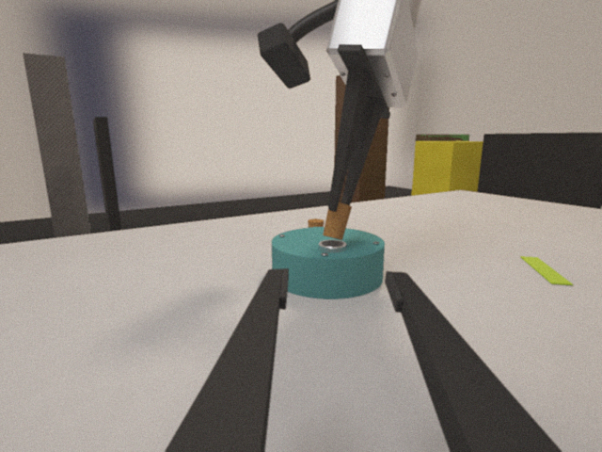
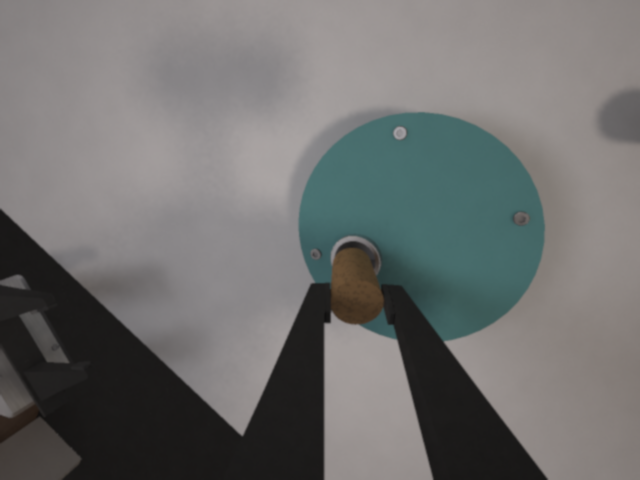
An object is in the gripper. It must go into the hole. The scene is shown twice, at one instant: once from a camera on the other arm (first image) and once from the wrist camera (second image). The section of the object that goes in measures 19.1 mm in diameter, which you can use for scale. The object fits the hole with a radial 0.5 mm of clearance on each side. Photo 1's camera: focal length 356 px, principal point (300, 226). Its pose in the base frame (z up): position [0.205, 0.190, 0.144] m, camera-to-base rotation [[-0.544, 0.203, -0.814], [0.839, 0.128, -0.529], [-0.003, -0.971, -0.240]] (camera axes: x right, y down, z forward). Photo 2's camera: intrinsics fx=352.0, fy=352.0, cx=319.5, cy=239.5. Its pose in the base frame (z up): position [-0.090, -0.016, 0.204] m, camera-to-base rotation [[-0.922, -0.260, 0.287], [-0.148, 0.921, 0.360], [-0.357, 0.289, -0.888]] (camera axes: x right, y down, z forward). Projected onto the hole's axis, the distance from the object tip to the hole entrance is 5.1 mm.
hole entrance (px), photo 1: (332, 243)
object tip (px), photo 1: (332, 237)
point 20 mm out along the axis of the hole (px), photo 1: (332, 221)
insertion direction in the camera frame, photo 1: [0.00, 0.97, 0.24]
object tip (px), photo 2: (351, 264)
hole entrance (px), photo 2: (354, 261)
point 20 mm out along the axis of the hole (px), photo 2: (341, 277)
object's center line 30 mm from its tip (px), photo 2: (357, 303)
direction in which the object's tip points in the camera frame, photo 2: [0.01, -0.42, 0.91]
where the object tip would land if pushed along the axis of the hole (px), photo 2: (354, 261)
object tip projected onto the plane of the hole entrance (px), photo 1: (332, 243)
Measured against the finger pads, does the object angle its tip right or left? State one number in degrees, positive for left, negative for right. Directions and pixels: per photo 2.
0
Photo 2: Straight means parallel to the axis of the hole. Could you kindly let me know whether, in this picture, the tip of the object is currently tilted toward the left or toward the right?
The tip is tilted toward the left.
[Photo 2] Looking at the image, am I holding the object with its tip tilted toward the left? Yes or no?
Yes
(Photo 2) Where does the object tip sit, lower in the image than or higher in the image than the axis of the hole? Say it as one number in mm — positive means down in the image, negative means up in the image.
-0.1
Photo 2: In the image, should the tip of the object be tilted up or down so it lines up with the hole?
down
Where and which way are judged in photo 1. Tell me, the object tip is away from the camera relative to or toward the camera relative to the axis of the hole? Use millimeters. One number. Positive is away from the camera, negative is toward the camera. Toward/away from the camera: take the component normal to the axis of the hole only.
0.1
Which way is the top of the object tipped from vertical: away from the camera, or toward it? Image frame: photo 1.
away
